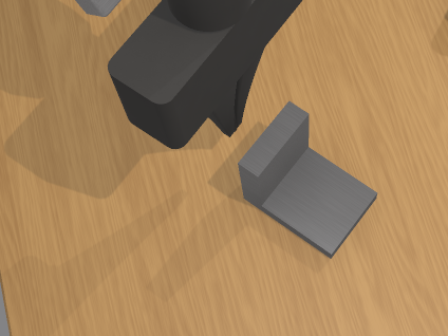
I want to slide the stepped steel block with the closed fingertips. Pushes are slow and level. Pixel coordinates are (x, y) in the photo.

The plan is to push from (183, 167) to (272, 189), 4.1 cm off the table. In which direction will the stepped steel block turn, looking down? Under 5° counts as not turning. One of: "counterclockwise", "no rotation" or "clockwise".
counterclockwise
